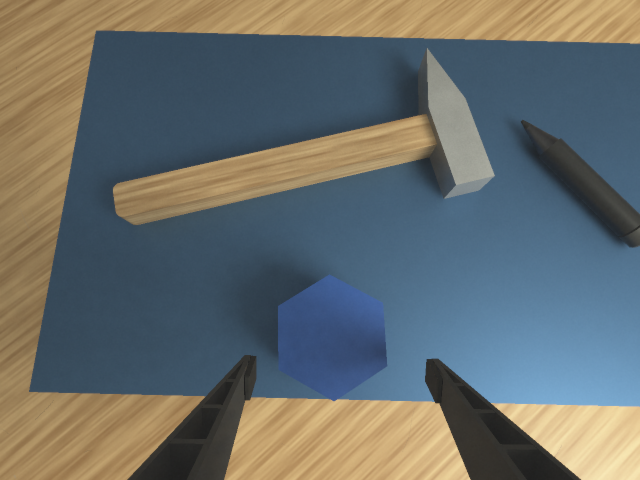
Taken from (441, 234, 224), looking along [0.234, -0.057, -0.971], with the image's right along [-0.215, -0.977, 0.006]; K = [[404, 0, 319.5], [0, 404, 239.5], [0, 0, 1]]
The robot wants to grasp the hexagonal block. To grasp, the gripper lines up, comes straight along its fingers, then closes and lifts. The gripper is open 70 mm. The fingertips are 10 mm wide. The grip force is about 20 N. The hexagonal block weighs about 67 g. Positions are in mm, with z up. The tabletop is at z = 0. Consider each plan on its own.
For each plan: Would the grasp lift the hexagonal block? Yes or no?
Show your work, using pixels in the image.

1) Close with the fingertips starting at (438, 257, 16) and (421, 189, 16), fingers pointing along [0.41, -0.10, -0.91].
Open fingertips: (273, 356) and (415, 359)
Their height above the table: 16 mm
Way in: clear.
The fingers overlap it by 25 mm from their tips.
Width at the pads: 48 mm
Once gripped, the pads press on it head-on.
Weight: about 67 g
Center of mass: (330, 336)
The pads can hold that.
Answer: Yes

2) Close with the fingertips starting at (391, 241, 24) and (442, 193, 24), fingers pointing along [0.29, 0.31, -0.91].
Open fingertips: (326, 453) and (399, 317)
Their height above the table: 24 mm
Way in: clear.
The fingers overlap it by 13 mm from their tips.
They meet a corner or a slope.
That's too steep for friction to hold.
Answer: No
